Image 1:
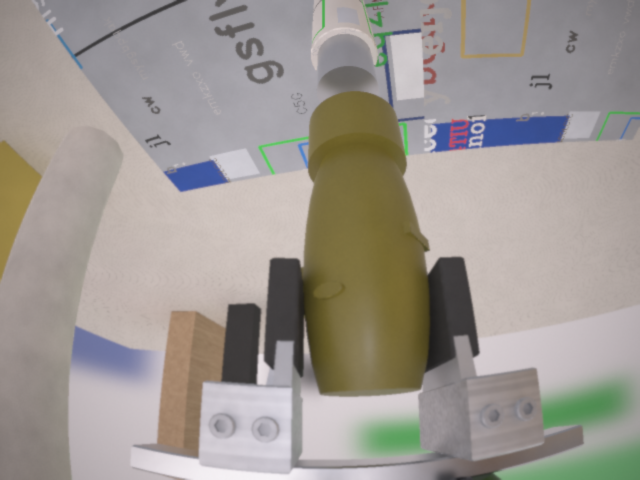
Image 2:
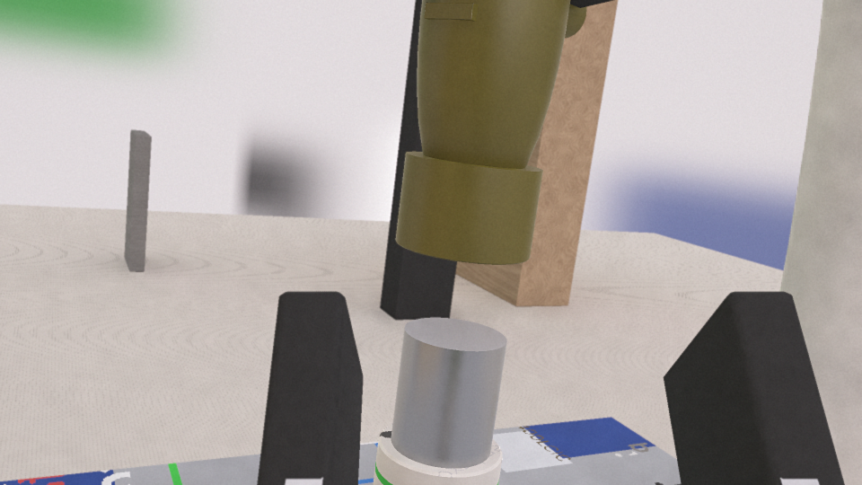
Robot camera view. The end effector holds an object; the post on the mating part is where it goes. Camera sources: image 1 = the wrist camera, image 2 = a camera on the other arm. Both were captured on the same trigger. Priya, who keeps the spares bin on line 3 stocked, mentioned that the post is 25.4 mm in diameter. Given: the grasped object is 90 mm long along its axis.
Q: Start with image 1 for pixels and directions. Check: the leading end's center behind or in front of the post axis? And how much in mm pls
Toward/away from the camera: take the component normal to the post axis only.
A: Behind, 0.6 mm
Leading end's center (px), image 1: [353, 126]
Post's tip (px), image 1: [347, 91]
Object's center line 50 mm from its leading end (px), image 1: [363, 247]
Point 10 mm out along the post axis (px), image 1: [349, 106]
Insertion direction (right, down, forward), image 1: [0.00, -0.86, 0.51]
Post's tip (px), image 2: [455, 333]
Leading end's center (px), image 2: [462, 248]
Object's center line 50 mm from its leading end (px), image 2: [491, 35]
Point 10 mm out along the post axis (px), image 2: [461, 294]
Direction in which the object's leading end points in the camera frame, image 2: [-0.12, 0.98, 0.18]
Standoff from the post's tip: 21.2 mm
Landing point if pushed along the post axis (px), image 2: [451, 332]
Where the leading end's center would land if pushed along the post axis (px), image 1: [350, 92]
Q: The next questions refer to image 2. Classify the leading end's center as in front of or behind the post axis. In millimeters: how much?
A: Behind, 0.1 mm
